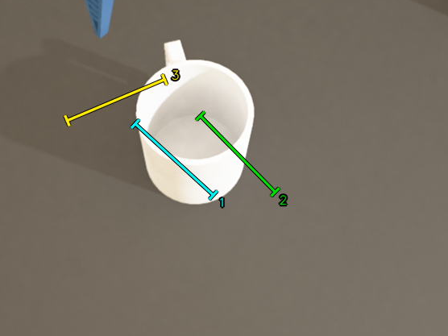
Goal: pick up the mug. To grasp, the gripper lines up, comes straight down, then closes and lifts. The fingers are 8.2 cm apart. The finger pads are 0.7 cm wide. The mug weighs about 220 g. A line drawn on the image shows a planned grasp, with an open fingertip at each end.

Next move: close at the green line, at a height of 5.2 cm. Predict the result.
It's held firmly, and lifts cleanly.
